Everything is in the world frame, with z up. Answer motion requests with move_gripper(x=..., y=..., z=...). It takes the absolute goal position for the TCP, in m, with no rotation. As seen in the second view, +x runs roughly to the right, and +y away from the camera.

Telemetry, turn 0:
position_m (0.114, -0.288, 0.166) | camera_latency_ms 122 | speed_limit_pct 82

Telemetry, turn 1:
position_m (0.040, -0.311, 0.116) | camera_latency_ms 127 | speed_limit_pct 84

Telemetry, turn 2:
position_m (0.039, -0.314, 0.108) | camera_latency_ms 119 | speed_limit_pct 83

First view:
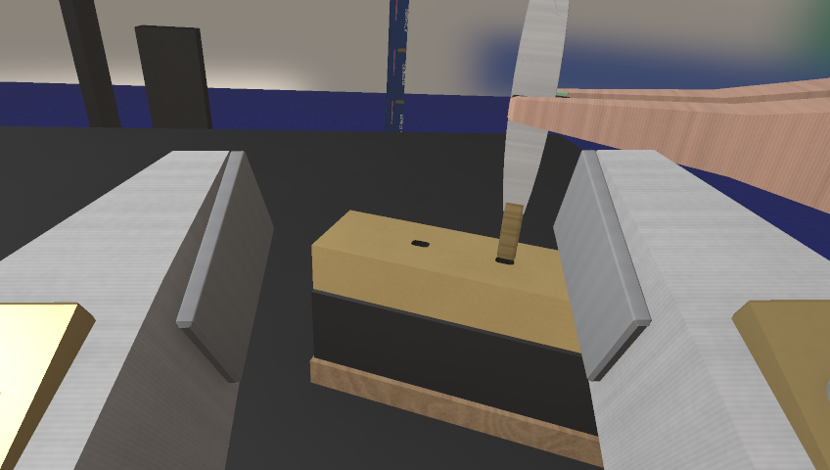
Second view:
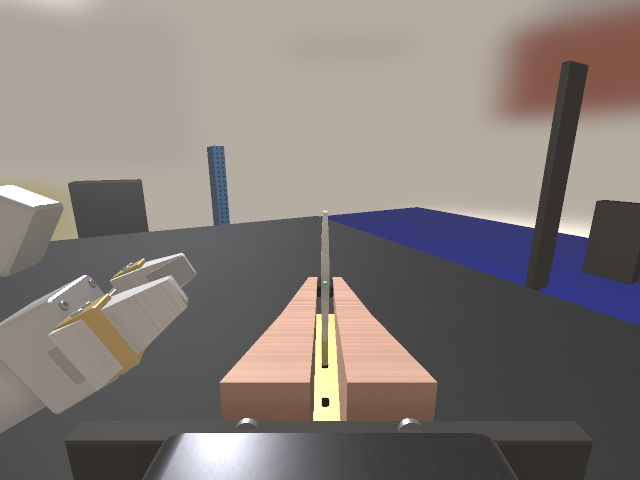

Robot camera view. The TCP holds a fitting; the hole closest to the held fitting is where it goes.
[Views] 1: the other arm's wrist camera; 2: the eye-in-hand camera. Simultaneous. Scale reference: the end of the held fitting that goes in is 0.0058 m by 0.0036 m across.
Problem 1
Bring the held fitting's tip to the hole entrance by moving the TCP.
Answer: move_gripper(x=0.039, y=-0.314, z=0.106)
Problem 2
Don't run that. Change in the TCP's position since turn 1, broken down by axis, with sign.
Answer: (-0.001, -0.003, -0.008)
